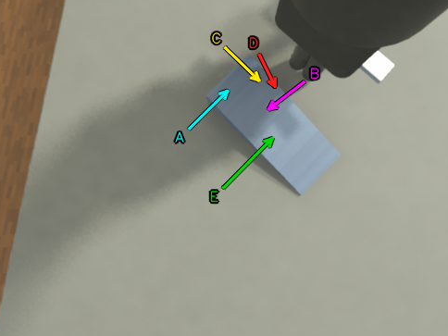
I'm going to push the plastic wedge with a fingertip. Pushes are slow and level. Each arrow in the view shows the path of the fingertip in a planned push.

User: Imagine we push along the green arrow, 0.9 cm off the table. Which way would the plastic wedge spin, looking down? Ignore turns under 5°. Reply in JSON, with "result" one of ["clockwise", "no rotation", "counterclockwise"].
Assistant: {"result": "counterclockwise"}
